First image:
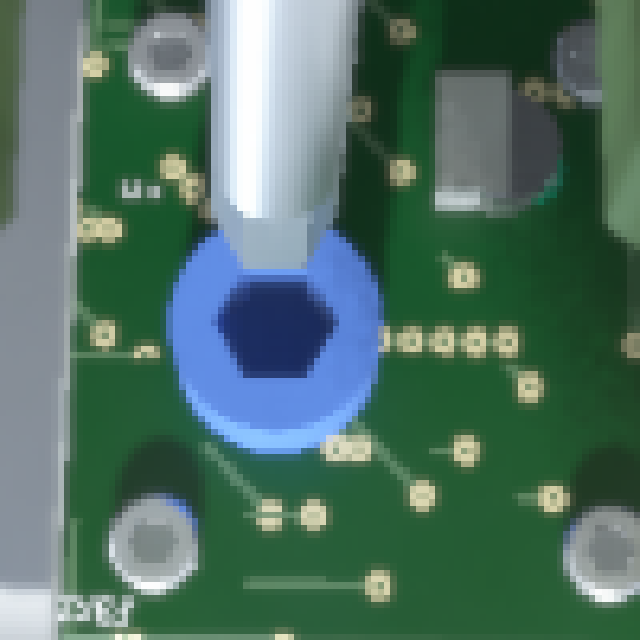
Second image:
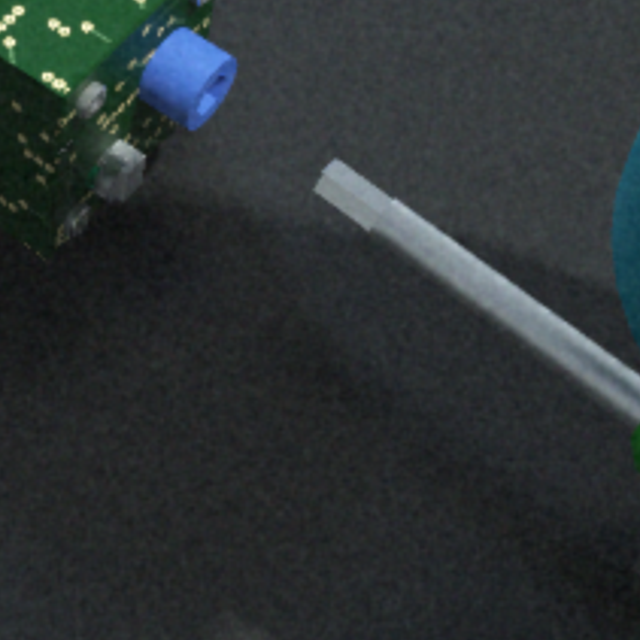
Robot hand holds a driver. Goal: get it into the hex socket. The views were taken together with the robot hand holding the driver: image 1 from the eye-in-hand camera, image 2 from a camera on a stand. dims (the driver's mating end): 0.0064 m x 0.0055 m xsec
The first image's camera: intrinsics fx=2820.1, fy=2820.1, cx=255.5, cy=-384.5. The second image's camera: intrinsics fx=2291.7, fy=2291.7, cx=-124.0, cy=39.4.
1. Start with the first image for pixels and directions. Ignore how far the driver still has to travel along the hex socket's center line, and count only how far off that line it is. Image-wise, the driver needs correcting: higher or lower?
Lower
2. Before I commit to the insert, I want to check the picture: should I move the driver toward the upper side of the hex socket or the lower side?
Move it toward the lower side in the picture.
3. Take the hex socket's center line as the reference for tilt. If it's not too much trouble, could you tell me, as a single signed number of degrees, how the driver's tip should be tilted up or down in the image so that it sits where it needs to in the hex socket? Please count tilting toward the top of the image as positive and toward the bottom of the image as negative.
+5°
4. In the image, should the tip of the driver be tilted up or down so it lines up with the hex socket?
up
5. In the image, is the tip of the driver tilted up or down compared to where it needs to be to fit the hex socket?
down
